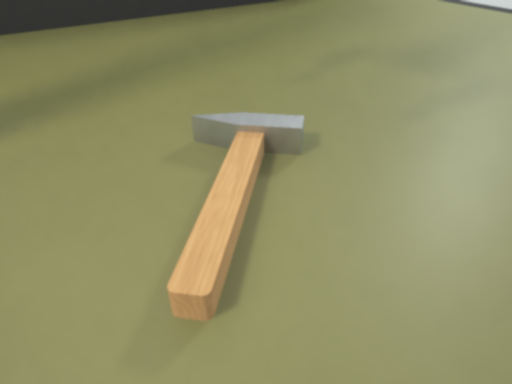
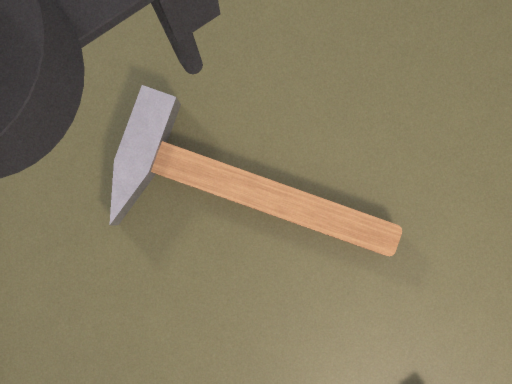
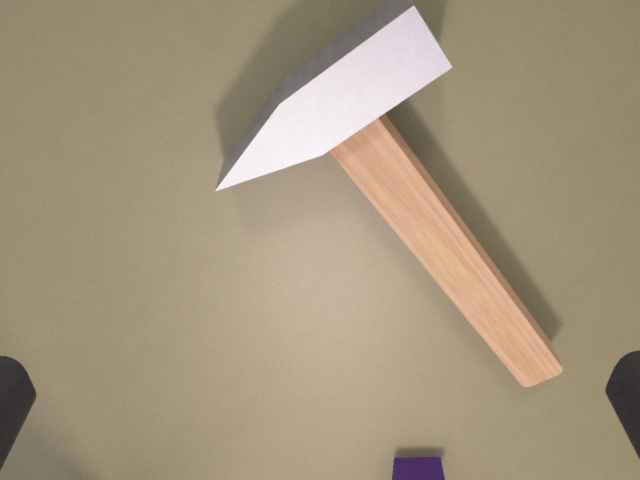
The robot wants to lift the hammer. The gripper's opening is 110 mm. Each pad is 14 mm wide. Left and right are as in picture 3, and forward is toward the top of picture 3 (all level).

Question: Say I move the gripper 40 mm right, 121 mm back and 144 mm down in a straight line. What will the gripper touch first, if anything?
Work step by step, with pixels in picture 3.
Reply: Path of the gripper's tip: [320, 374] to [394, 314]
Height above the table: 140 mm to -4 mm
After 162 mm, a finger hits the hammer at [518, 308].
Answer: The hammer
